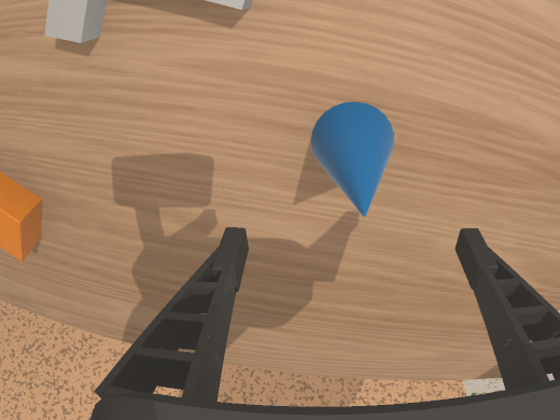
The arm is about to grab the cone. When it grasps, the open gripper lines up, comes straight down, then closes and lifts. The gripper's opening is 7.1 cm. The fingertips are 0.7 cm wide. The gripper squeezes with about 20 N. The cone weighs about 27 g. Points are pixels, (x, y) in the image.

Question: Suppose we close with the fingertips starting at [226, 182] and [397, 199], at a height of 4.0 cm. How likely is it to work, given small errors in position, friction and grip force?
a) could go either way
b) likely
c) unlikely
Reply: a
